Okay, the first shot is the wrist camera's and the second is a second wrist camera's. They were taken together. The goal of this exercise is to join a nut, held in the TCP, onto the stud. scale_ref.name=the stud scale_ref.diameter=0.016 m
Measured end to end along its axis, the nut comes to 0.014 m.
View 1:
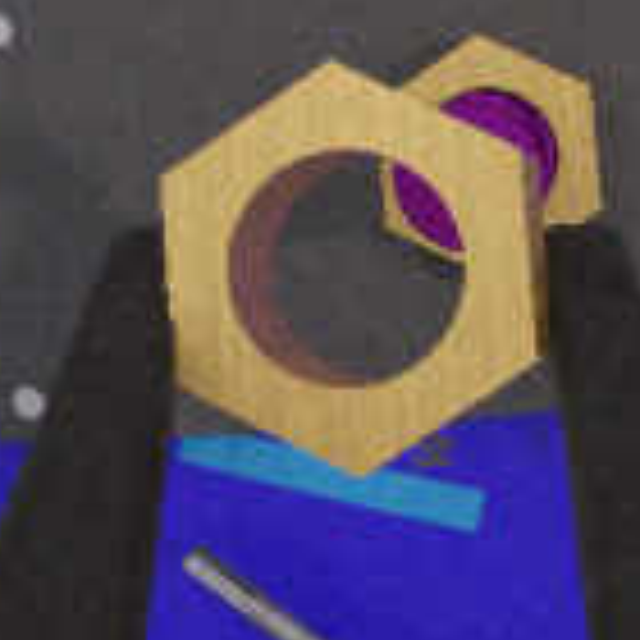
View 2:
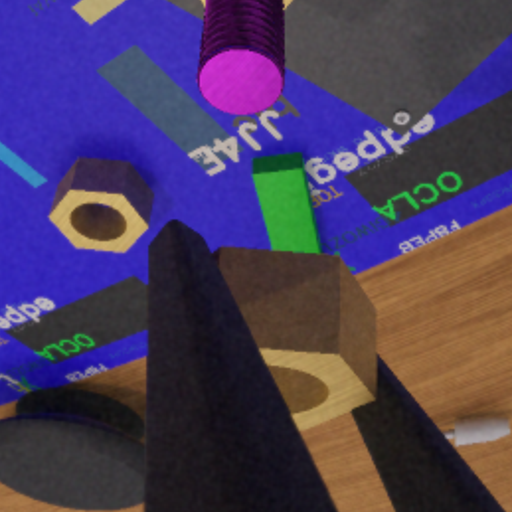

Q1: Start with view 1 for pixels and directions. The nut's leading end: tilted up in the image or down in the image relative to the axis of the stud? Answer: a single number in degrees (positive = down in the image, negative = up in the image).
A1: 6

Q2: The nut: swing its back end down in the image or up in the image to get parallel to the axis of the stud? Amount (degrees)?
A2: Down, 6 degrees
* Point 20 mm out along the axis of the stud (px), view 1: (458, 190)
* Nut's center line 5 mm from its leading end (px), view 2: (267, 332)
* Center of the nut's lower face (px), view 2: (269, 299)
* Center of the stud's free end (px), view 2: (240, 83)
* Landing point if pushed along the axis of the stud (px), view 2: (275, 81)
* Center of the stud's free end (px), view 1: (470, 177)
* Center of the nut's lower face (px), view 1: (379, 269)

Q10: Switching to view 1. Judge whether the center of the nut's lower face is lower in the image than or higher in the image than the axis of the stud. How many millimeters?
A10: Lower, 4 mm

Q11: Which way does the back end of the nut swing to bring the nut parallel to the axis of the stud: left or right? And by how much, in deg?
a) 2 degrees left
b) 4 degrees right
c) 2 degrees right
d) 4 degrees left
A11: b

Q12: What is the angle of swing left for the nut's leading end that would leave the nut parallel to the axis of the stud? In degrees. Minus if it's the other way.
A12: 4
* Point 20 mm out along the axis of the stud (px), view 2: (235, 164)
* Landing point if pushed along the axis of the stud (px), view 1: (425, 220)
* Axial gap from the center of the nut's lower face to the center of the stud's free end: 46 mm
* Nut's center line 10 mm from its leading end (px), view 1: (354, 269)
